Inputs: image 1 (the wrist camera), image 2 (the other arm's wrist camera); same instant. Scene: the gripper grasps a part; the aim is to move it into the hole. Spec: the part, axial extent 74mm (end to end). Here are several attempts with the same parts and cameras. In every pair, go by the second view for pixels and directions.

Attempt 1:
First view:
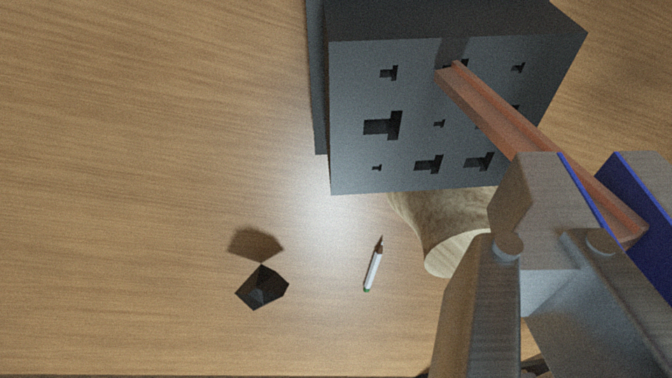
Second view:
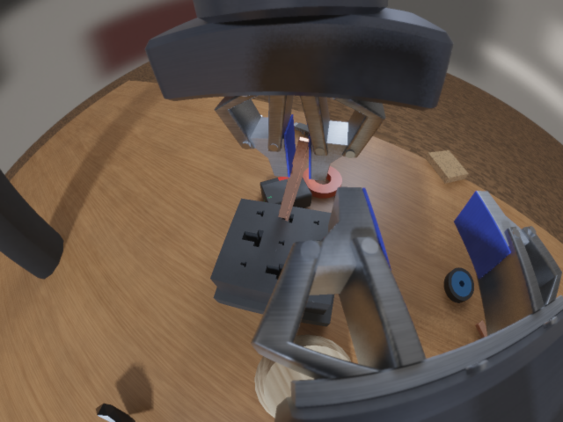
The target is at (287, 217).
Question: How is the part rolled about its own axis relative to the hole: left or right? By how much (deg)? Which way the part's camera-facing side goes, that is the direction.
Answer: 5 deg right
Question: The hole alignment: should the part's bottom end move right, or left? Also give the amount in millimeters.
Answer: 3 mm right
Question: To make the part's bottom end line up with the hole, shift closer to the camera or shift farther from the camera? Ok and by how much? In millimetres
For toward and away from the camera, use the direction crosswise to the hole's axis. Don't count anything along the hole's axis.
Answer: 1 mm closer
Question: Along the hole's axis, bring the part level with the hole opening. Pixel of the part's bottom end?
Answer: (283, 217)

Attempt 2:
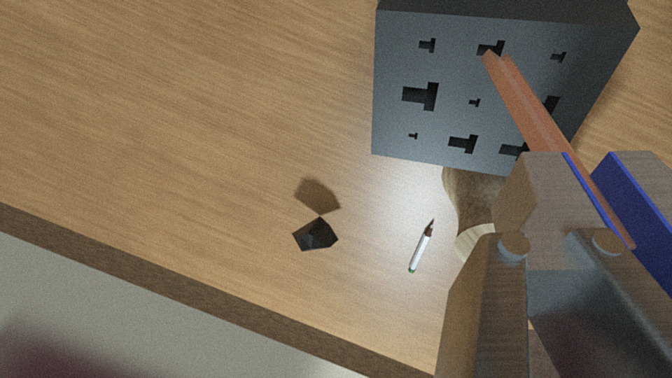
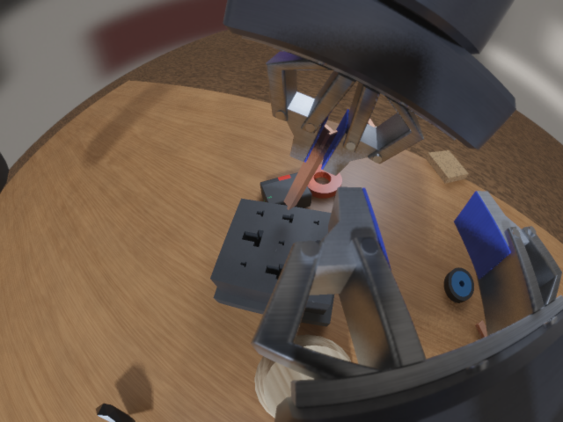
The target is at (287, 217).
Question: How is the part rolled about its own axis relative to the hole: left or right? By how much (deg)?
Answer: 35 deg left
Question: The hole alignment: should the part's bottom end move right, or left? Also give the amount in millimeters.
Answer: 1 mm left
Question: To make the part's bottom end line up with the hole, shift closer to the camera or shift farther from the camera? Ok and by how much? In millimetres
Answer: 4 mm closer
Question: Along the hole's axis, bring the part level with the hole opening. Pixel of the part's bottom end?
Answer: (288, 213)

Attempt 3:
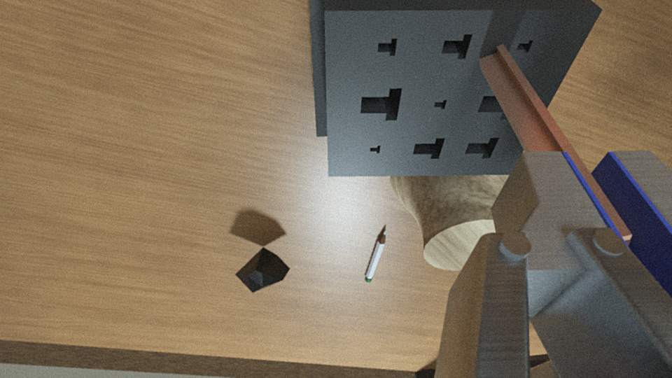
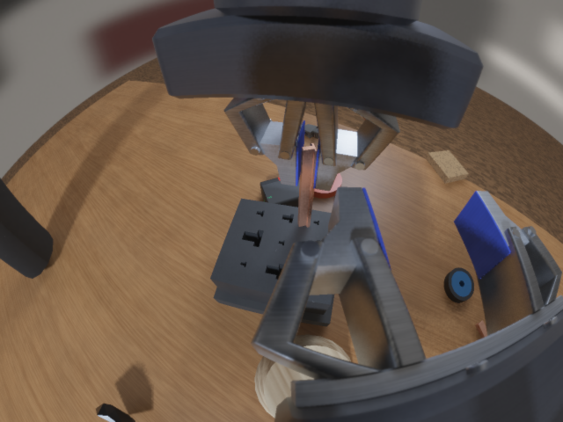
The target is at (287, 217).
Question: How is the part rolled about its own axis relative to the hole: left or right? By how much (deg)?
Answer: 26 deg right
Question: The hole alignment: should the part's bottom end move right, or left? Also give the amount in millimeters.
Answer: 12 mm left
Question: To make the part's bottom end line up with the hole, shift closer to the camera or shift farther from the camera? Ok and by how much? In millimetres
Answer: 6 mm farther
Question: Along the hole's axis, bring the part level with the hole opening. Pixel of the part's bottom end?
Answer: (303, 224)

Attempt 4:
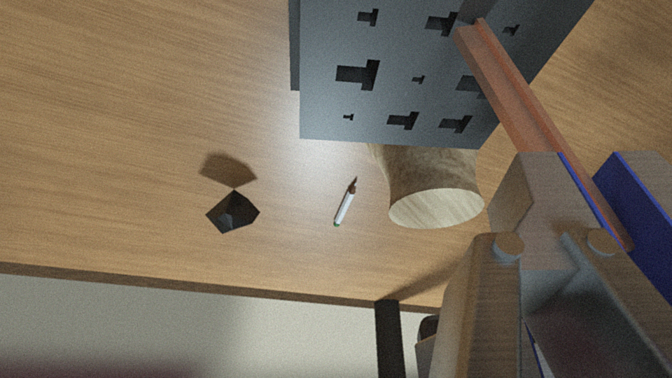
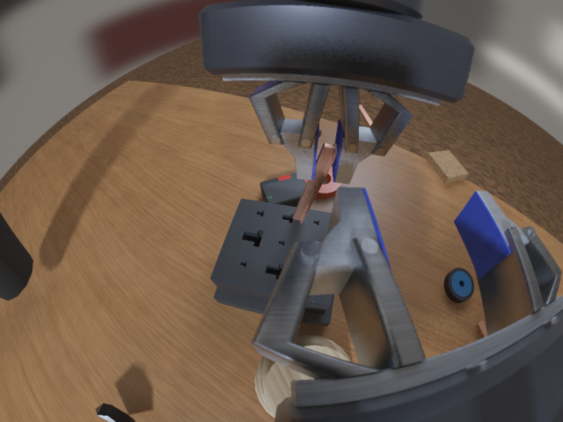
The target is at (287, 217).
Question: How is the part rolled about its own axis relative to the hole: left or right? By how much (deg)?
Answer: 5 deg right
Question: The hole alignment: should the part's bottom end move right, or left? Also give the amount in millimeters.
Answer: 8 mm left
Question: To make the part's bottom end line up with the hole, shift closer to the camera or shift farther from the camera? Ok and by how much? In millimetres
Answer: 2 mm farther
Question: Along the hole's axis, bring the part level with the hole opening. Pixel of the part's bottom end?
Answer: (297, 219)
